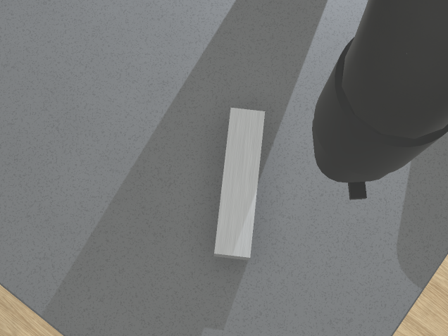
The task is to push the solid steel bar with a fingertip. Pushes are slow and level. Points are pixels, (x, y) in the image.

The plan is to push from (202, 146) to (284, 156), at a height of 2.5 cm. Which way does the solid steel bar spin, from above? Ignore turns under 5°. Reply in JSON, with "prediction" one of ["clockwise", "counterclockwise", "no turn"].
{"prediction": "clockwise"}
